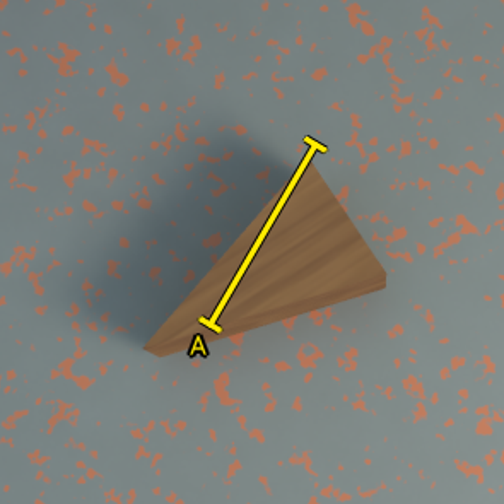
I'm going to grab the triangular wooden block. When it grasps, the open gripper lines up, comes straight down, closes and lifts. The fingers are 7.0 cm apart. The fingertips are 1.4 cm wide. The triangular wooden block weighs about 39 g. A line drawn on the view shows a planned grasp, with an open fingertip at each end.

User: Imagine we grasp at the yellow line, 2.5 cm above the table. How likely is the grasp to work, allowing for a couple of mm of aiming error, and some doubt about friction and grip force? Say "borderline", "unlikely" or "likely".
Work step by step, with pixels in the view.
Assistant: Open fingertips: (210, 324) and (315, 144)
Way in: a finger hits the triangular wooden block at (214, 326).
Answer: unlikely
